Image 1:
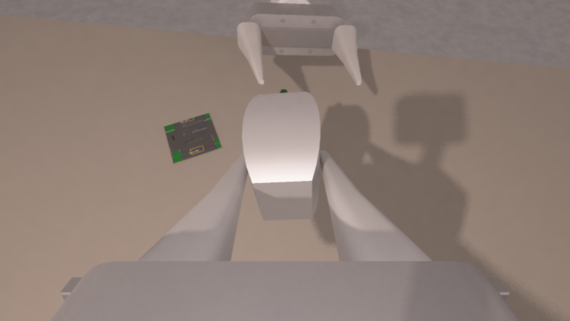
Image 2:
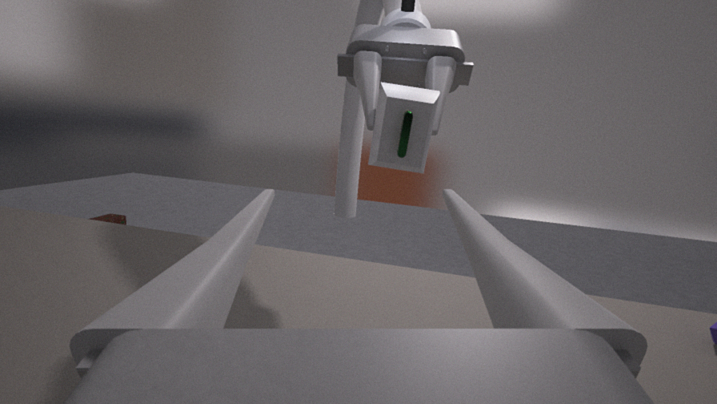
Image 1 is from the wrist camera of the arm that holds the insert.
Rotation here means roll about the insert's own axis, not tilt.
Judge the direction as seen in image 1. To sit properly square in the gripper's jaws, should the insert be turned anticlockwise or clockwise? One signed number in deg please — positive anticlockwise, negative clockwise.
-4

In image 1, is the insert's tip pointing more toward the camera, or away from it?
Away

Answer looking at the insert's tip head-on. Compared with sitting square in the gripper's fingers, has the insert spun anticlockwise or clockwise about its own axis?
Clockwise

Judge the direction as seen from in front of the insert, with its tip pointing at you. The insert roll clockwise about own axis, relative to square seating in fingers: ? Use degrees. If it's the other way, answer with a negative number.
4

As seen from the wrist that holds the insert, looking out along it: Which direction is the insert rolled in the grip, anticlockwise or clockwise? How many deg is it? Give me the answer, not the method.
Anticlockwise, 4°
